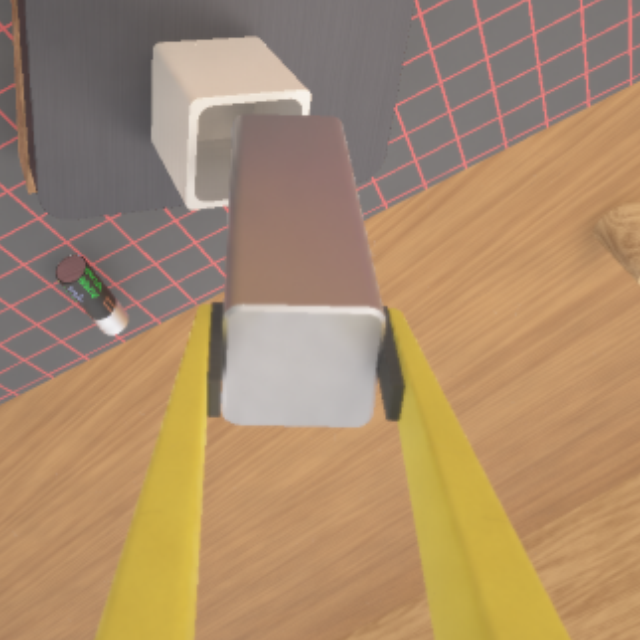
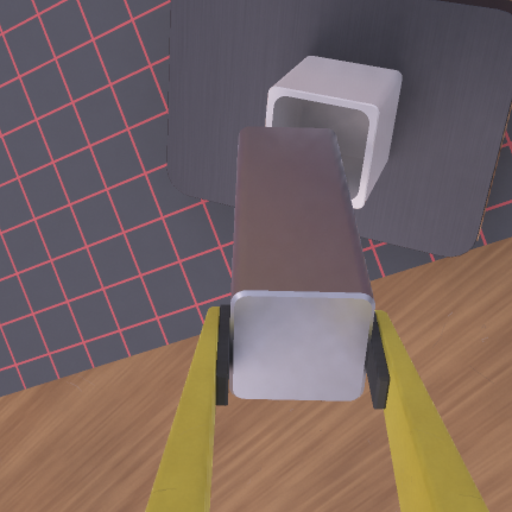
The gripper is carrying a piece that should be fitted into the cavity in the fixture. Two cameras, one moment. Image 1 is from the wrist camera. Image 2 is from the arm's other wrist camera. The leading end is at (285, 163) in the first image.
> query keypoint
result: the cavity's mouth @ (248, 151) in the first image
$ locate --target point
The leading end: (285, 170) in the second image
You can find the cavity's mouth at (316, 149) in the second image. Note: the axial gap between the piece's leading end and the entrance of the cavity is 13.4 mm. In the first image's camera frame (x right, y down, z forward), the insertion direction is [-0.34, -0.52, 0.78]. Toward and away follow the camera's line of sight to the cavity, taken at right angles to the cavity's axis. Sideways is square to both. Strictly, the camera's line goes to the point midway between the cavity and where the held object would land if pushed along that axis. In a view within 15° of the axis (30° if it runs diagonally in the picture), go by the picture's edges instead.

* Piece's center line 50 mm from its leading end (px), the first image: (293, 271)
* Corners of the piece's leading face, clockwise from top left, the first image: (235, 115), (340, 117), (332, 208), (233, 205)
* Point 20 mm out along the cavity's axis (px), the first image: (274, 188)
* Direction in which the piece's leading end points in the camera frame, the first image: [0.01, -0.50, 0.86]
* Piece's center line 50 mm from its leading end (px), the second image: (293, 264)
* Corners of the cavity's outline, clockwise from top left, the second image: (274, 93), (371, 112), (356, 202), (266, 182)
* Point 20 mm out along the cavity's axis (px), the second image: (297, 173)
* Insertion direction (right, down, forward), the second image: [0.35, -0.42, 0.84]
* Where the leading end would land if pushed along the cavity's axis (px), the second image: (298, 154)
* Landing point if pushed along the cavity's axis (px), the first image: (267, 139)
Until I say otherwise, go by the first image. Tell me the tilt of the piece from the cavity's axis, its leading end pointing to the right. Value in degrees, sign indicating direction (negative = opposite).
15
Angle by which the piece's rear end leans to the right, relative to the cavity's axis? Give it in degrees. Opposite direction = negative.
-15
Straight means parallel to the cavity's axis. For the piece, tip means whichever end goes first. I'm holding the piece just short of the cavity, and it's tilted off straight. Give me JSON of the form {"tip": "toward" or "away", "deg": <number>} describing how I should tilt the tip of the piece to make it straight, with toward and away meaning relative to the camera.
{"tip": "toward", "deg": 14}
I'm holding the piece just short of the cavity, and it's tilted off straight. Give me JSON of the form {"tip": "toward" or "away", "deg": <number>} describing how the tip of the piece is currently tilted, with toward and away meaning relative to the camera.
{"tip": "away", "deg": 14}
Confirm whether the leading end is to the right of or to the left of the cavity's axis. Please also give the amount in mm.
Right, 6.2 mm
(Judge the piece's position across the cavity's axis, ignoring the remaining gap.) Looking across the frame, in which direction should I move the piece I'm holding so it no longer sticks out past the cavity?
To the left.
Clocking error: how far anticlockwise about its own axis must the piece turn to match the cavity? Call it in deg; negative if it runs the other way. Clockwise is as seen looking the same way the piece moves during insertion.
-2
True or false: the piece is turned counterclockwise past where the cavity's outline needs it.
True
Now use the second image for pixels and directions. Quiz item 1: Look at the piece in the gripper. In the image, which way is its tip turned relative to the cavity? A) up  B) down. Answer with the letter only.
A
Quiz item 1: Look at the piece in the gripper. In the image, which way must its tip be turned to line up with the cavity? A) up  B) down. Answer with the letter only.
B
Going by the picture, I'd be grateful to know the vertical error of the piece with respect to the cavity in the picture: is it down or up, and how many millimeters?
Down, 2.6 mm
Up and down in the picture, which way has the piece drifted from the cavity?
Down
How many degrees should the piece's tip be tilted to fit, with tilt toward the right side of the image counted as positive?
20°
